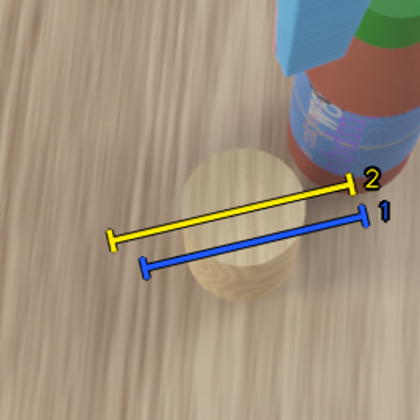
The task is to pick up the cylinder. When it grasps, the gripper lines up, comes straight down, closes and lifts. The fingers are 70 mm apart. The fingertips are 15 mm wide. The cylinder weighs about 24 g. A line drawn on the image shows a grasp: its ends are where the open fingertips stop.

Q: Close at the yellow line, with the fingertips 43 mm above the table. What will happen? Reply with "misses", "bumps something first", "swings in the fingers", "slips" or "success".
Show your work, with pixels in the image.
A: Open fingertips: (111, 240) and (350, 184)
Way in: clear.
Between the pads: nothing. They close 3 mm short of it.
Answer: misses
